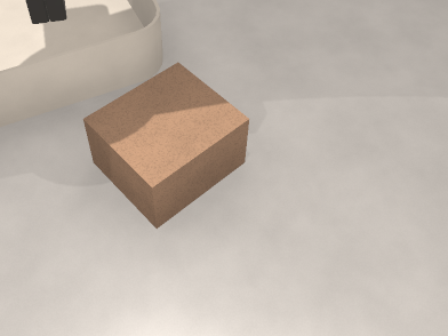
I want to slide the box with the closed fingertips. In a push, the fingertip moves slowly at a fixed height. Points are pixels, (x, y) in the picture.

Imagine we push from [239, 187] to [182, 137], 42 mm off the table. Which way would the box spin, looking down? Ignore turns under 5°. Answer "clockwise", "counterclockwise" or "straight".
straight
